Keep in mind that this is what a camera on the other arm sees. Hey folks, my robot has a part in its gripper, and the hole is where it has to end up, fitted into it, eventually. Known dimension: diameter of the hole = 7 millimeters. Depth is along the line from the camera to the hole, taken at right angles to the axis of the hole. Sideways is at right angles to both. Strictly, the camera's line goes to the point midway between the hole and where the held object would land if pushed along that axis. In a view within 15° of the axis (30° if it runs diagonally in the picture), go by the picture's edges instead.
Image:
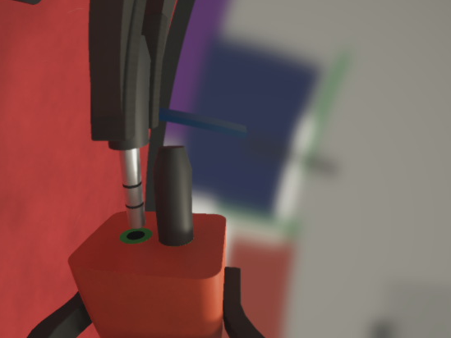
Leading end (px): [137, 225]
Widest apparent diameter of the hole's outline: 19 px
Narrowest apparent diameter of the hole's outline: 9 px
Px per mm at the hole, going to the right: 2.7
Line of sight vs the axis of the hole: 64°
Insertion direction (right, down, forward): [-0.06, 0.91, 0.42]
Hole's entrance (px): [135, 235]
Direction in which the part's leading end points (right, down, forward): [-0.13, 0.81, 0.58]
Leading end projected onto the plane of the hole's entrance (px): [139, 235]

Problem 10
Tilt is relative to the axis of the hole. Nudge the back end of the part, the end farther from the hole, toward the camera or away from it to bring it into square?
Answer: Away from it

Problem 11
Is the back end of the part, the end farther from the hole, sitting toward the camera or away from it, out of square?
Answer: Toward the camera

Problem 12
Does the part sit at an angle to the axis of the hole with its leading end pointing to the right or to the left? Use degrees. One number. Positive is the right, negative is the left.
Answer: 1
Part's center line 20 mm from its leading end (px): [131, 173]
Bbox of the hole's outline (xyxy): [126, 231, 144, 239]
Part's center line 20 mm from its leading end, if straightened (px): [131, 170]
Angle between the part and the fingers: 6°
